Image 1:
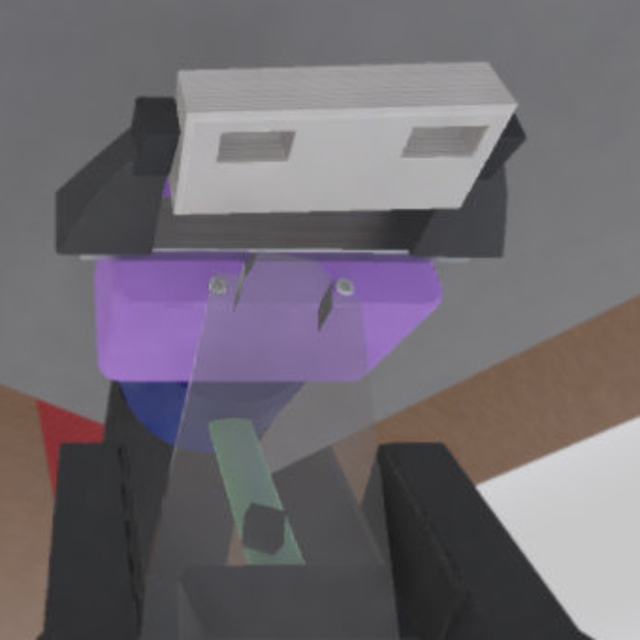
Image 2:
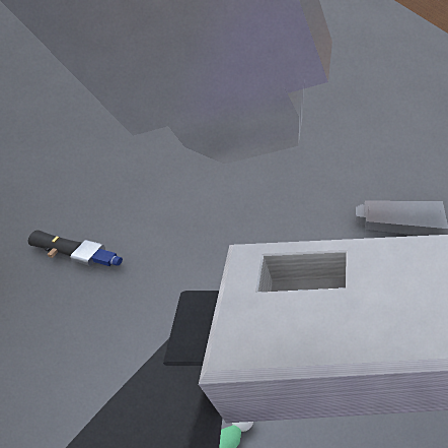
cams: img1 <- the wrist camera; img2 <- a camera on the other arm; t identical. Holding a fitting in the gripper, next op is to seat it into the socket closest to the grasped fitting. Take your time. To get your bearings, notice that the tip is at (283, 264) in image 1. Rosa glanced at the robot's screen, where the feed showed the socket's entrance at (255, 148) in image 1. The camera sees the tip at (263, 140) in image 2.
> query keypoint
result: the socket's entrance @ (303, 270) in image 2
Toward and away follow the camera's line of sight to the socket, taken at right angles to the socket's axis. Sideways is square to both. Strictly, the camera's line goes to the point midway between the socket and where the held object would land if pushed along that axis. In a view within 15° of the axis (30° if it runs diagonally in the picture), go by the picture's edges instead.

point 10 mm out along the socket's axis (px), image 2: (292, 230)
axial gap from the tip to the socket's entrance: 29.0 mm
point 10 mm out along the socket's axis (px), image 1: (265, 181)
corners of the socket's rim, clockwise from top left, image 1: (221, 133), (296, 131), (288, 162), (216, 164)
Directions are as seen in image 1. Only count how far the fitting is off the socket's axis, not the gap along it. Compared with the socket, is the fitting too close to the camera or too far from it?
Too far
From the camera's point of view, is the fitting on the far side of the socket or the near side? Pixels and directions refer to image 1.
The far side
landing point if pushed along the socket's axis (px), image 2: (302, 283)
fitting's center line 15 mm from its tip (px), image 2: (195, 27)
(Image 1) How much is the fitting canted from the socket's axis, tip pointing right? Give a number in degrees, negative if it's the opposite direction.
15
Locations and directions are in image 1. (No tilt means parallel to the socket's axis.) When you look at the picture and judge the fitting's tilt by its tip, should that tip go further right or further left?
The tip should go further left.
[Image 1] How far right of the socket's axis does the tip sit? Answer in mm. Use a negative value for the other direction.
-0.9
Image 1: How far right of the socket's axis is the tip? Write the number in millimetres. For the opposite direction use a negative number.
-0.9
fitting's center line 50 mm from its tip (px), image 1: (266, 542)
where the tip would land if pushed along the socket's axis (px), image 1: (253, 158)
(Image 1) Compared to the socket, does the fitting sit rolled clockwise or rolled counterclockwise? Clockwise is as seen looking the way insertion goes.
clockwise
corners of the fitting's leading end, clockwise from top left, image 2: (232, 136), (302, 117), (298, 145), (224, 164)
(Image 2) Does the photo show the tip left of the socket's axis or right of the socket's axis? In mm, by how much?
left, 0.7 mm
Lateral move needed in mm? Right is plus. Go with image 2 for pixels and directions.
0.7 mm
